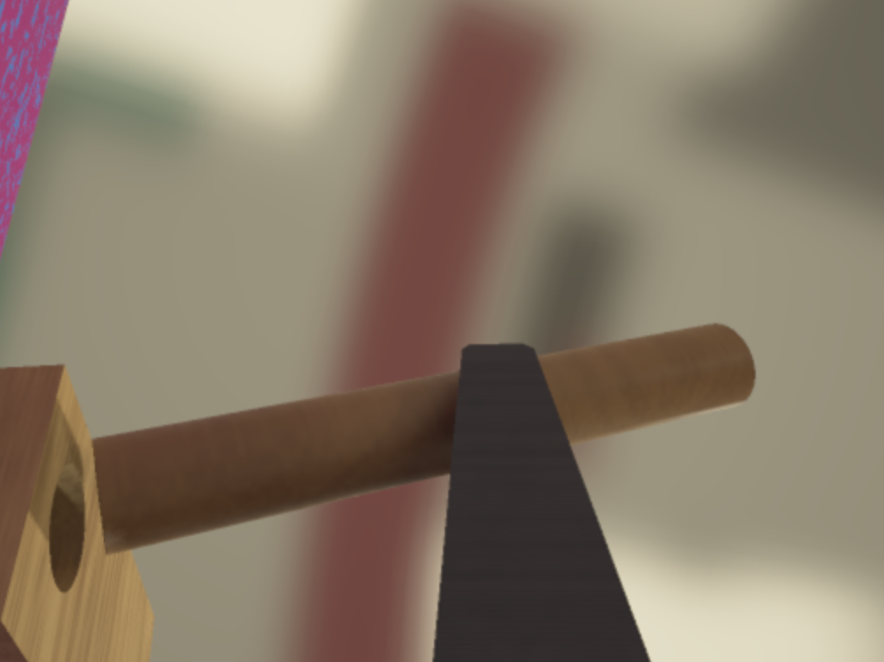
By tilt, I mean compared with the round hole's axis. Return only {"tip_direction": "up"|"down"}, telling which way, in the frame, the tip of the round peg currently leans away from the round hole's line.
{"tip_direction": "down"}
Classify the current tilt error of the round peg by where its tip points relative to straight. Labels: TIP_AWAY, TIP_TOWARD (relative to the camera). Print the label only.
TIP_TOWARD
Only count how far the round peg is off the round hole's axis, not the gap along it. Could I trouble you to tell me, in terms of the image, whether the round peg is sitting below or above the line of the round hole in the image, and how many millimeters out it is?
Above, 3.1 mm
